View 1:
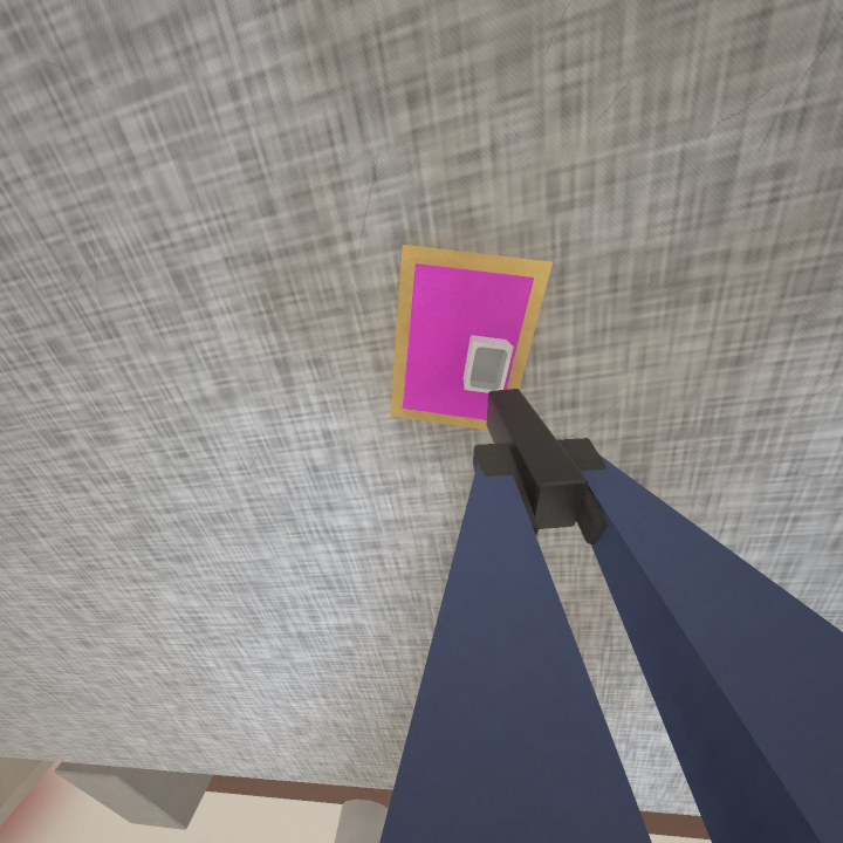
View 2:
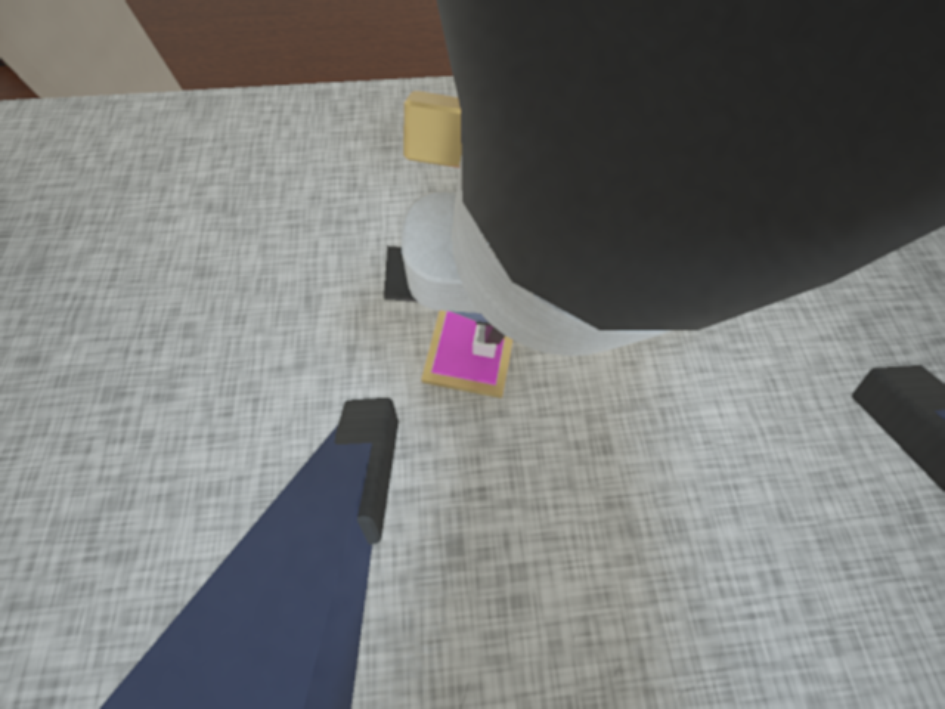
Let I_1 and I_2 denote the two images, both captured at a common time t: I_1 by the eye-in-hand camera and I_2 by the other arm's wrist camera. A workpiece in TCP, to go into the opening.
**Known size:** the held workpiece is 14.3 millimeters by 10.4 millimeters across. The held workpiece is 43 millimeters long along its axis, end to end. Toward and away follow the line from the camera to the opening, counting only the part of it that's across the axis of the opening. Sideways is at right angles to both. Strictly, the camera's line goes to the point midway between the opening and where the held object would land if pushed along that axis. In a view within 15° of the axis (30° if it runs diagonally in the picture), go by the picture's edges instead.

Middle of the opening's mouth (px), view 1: (488, 369)
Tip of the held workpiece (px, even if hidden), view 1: (502, 408)
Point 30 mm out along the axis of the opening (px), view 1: (498, 394)
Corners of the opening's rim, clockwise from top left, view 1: (476, 346), (508, 350), (499, 390), (468, 386)
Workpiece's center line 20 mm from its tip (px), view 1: (521, 442)
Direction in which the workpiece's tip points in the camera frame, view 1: [-0.04, -0.52, 0.85]
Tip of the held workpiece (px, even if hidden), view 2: (492, 333)
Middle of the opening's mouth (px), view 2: (486, 333)
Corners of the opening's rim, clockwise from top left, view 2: (480, 322), (497, 325), (493, 345), (475, 342)
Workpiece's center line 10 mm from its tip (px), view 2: (495, 328)
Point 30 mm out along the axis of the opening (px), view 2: (488, 312)
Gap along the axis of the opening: 18 mm
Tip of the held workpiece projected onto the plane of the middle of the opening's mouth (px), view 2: (491, 345)
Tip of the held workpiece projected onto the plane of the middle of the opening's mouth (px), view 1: (495, 391)
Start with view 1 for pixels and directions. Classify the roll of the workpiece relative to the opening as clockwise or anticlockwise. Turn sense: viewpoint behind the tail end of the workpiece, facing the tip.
Anticlockwise
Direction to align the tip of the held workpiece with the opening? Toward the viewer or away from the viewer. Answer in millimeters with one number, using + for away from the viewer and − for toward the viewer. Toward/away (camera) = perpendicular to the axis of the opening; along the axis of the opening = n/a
-10
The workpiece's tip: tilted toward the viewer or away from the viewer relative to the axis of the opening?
Toward
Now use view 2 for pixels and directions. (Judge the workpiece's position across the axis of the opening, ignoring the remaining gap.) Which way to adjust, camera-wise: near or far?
Far.
